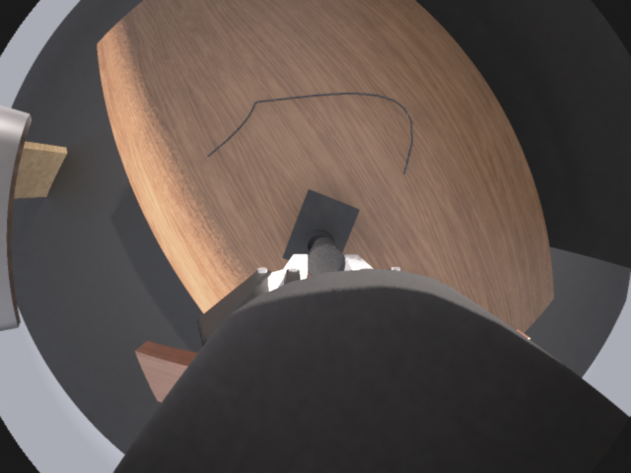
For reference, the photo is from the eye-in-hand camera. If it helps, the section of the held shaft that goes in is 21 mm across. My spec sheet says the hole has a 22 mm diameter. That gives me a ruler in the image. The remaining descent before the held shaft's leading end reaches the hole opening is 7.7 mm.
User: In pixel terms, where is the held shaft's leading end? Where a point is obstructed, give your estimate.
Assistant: [324, 248]
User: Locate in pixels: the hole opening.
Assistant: [318, 246]
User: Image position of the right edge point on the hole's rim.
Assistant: [330, 246]
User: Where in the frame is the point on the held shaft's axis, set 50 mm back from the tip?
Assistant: [325, 258]
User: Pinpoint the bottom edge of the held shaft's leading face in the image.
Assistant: [323, 259]
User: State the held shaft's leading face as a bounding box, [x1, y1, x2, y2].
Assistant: [312, 237, 335, 259]
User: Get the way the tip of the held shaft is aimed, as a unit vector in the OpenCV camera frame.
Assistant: [0.02, -0.10, 1.00]
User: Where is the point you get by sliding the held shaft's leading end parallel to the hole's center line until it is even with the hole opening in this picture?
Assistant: [323, 246]
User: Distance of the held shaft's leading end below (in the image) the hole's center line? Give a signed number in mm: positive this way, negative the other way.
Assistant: 0.4
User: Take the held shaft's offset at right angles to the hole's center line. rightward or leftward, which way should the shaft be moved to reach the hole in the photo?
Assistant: leftward
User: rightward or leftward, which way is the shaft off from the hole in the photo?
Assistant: rightward
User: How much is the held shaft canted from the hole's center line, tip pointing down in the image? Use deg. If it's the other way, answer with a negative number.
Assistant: 2
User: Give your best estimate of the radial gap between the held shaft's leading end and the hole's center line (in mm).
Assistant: 4.6 mm
